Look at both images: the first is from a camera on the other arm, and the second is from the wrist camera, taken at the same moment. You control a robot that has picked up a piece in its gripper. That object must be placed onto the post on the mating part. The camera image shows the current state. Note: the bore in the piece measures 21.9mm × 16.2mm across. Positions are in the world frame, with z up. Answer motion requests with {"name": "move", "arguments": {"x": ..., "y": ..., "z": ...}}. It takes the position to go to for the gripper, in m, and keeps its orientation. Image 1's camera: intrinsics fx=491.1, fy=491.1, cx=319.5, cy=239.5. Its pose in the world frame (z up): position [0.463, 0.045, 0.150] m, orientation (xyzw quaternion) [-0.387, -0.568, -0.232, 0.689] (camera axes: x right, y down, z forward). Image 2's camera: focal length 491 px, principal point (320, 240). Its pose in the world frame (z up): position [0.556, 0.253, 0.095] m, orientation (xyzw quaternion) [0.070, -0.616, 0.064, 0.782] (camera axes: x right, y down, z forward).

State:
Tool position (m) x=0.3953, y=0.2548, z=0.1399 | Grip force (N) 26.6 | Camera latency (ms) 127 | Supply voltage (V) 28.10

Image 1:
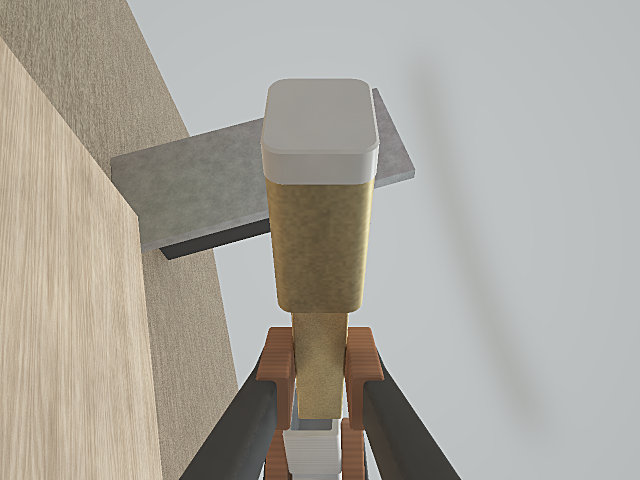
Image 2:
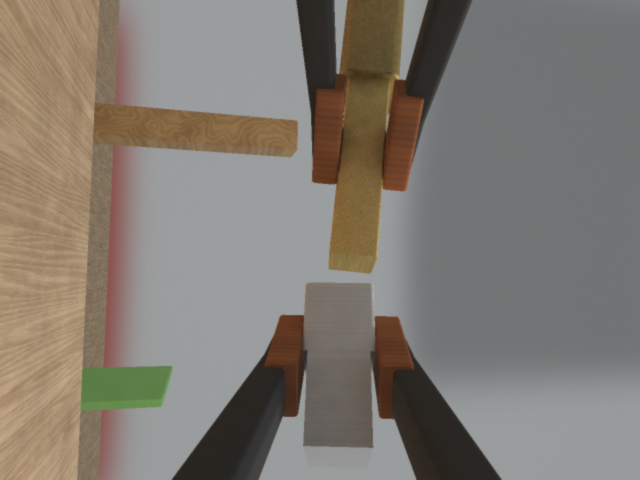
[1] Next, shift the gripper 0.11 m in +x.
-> {"name": "move", "arguments": {"x": 0.5053, "y": 0.2548, "z": 0.1399}}
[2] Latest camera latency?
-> 127 ms
